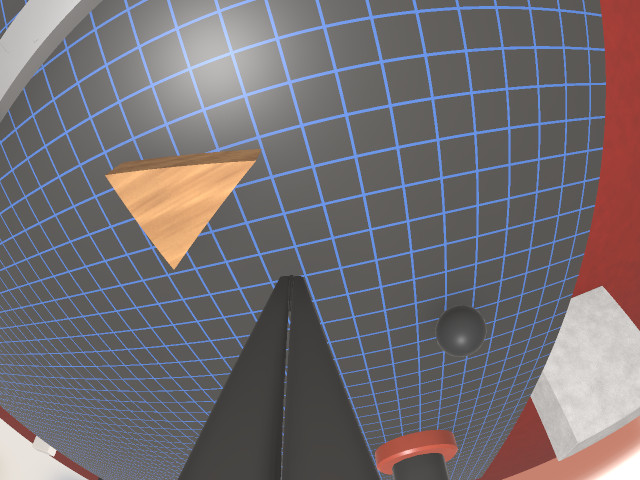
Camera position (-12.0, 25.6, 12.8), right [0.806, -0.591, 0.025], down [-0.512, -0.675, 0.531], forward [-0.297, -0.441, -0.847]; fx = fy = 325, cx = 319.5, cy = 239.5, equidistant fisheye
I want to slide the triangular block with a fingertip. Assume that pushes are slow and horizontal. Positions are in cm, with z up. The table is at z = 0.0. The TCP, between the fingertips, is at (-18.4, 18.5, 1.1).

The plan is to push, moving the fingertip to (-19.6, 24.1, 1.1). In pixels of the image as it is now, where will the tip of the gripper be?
(188, 209)

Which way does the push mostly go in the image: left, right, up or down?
left

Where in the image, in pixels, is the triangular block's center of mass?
(178, 197)

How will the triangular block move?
It slides along with almost no turn.

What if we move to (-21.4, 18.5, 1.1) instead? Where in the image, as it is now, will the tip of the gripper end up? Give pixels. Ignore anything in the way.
(245, 307)

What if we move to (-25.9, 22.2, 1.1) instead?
(143, 300)

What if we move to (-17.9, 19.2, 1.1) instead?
(291, 266)

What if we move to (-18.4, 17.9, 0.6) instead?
(300, 280)

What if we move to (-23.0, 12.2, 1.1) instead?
(299, 375)
